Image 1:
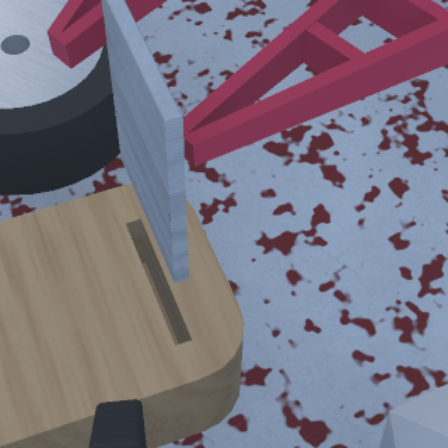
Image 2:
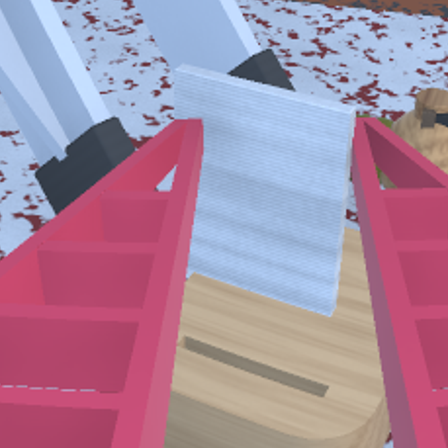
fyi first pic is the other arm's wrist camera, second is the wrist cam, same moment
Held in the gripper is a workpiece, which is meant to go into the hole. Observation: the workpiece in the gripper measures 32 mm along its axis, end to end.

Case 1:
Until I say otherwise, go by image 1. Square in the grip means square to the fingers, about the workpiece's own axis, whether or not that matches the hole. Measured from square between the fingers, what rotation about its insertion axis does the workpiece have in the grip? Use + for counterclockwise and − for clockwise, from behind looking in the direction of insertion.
-25°
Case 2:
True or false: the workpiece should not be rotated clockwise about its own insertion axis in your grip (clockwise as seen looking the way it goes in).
True
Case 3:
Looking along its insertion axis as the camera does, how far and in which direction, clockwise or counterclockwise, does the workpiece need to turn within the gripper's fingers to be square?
It needs to turn 25° counterclockwise in the fingers.
